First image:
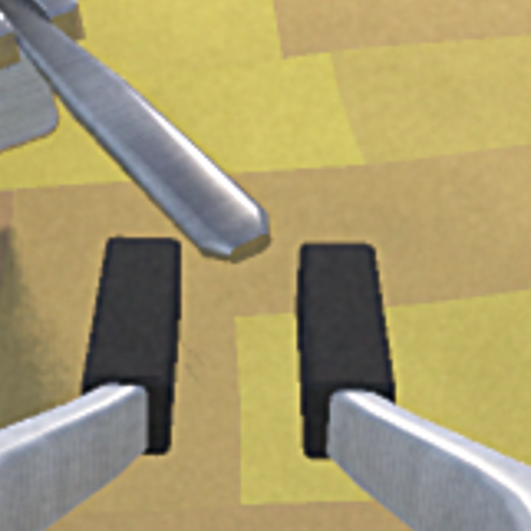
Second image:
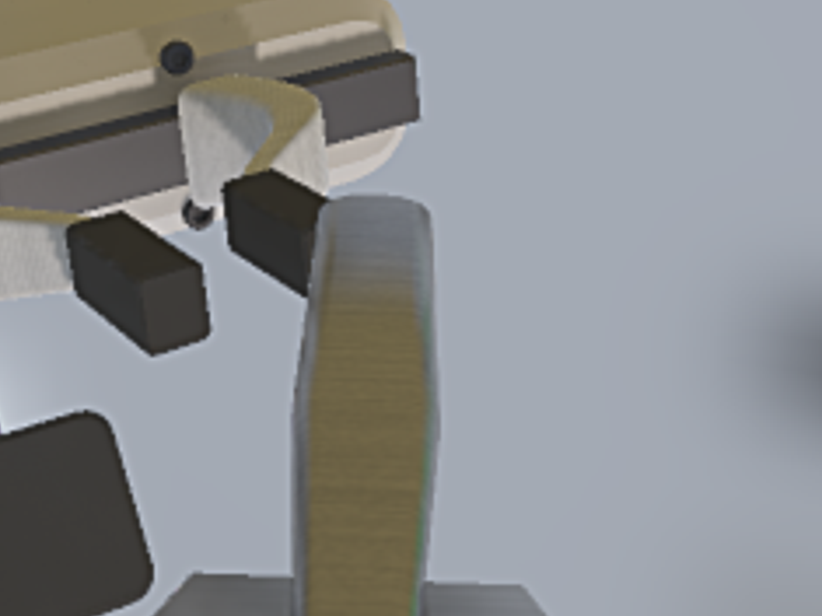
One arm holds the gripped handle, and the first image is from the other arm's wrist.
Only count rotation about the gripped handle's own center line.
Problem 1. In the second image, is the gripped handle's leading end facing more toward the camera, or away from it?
Away
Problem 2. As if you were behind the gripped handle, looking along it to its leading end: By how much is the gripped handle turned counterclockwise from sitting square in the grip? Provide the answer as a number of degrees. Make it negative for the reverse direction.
0
